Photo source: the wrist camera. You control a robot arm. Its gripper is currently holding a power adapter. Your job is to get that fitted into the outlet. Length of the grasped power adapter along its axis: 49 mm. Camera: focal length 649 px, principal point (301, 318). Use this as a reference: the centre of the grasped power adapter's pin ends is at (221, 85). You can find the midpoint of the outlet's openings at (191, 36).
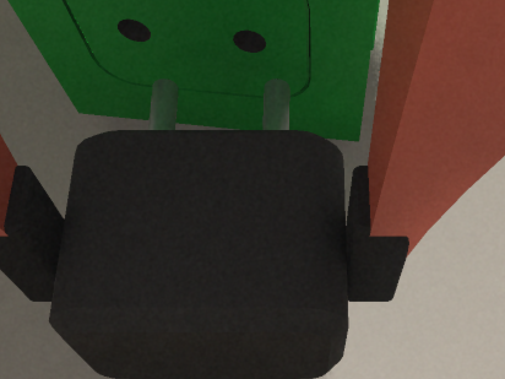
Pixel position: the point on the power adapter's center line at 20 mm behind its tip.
(215, 185)

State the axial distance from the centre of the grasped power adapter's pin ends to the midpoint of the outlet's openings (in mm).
4

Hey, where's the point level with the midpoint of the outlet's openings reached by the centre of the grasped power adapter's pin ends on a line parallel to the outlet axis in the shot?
(224, 67)

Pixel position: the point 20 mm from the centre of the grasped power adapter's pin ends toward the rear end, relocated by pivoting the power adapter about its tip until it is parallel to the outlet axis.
(202, 192)

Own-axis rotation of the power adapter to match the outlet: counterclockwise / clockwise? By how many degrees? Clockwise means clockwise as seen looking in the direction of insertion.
1° counterclockwise

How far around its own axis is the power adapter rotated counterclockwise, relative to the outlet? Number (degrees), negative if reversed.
-1

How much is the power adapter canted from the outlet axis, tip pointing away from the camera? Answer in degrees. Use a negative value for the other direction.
9

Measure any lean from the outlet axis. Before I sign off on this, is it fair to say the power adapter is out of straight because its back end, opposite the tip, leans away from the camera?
No

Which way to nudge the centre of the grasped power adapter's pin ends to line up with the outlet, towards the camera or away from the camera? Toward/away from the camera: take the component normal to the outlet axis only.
towards

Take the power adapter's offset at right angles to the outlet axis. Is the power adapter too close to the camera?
No.

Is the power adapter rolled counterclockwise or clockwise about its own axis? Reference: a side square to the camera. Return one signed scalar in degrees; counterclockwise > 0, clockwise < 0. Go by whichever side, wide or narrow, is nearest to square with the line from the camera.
9
